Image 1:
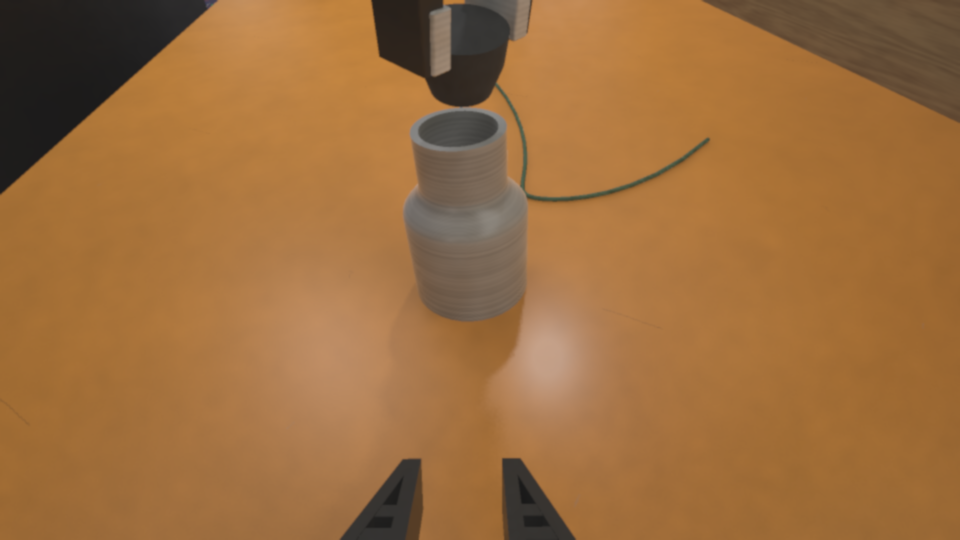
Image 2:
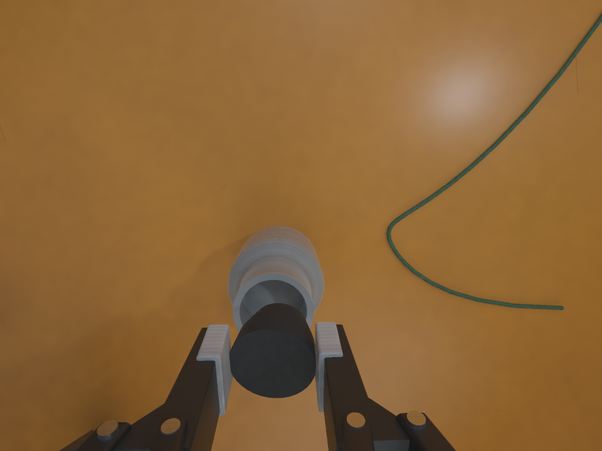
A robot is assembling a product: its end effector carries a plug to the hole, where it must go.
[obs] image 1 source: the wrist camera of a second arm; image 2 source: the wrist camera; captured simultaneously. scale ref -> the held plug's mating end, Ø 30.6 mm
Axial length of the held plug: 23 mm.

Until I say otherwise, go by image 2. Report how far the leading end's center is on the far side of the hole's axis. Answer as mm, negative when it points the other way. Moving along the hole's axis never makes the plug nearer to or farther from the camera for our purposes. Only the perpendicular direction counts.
-0.3
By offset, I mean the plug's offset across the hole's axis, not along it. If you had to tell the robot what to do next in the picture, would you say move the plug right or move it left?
I'd say move it left.
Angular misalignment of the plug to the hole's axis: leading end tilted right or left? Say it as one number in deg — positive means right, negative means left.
+5.2
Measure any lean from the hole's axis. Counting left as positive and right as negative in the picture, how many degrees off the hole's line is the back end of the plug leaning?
5.2°
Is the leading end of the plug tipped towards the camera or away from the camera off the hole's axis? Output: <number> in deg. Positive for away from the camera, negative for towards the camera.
-13.3
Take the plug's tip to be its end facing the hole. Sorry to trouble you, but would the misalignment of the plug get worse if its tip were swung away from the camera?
No
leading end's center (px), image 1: [461, 87]
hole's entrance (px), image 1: [458, 127]
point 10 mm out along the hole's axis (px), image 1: [455, 102]
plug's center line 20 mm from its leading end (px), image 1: [461, 35]
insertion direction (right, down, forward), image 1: [0.06, 0.75, 0.66]
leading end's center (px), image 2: [280, 325]
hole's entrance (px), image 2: [273, 312]
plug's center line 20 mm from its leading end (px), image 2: [272, 360]
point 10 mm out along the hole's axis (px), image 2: [272, 321]
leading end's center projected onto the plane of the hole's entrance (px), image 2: [280, 312]
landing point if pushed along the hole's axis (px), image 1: [464, 124]
